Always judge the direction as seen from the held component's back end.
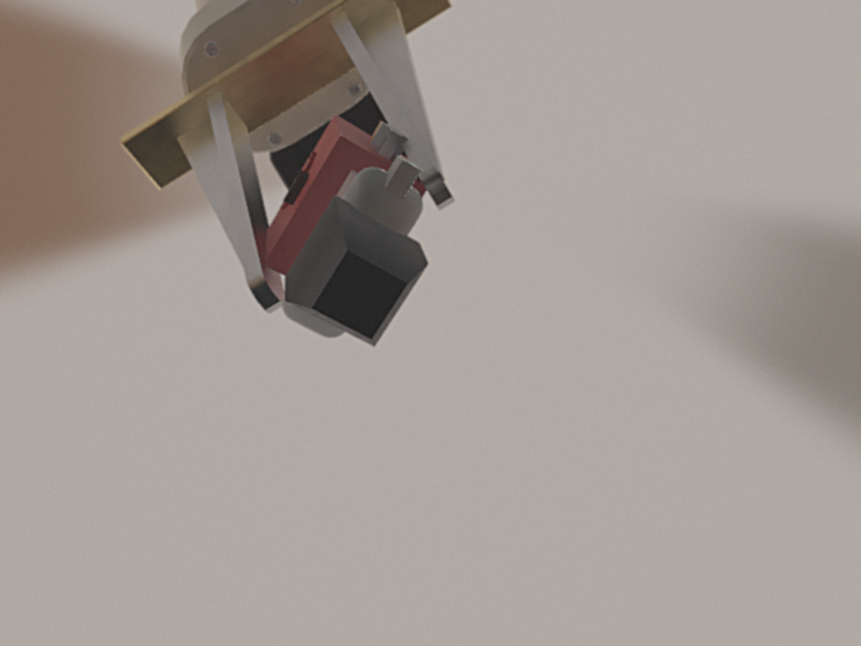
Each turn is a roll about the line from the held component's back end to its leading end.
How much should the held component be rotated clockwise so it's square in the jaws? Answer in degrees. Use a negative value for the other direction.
-27

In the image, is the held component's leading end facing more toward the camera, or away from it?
toward

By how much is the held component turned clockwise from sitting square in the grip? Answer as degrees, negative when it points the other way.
27
